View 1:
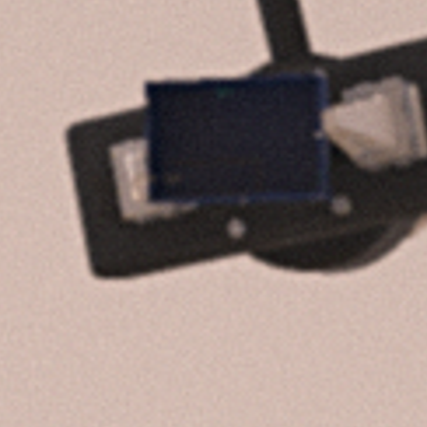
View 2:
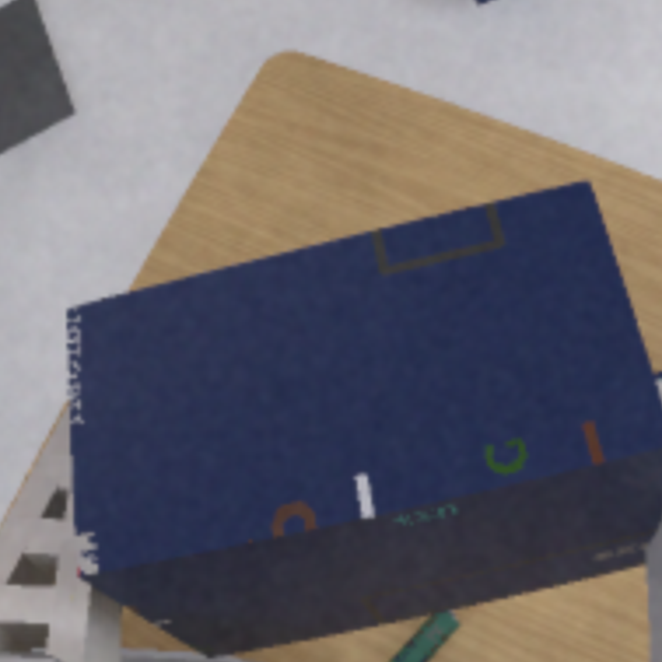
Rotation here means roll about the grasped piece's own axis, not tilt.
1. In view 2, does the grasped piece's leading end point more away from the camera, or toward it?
away

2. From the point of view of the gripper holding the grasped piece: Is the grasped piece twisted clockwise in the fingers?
no

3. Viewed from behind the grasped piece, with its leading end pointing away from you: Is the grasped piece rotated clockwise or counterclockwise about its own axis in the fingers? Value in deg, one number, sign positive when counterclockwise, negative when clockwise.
10
